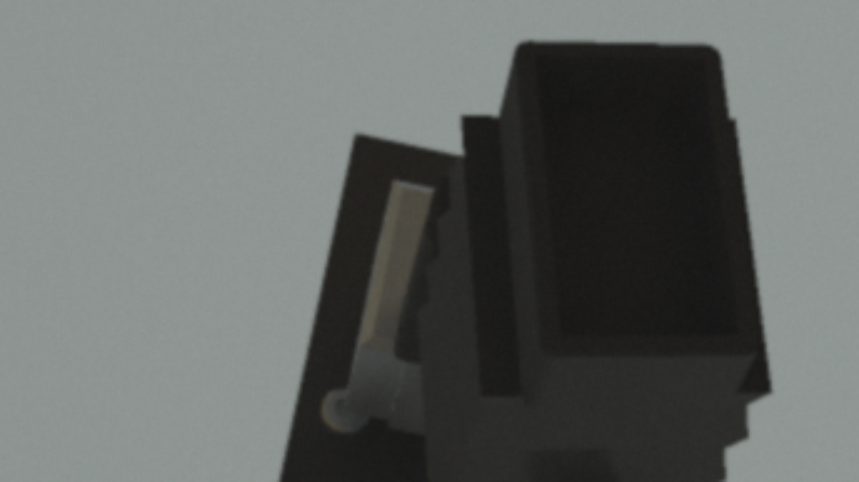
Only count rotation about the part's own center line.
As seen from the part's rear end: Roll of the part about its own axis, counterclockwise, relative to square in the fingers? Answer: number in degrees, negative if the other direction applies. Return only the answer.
-13
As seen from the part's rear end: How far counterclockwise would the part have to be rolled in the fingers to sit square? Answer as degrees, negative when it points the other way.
13
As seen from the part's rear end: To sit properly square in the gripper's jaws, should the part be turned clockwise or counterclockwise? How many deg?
counterclockwise, 13°
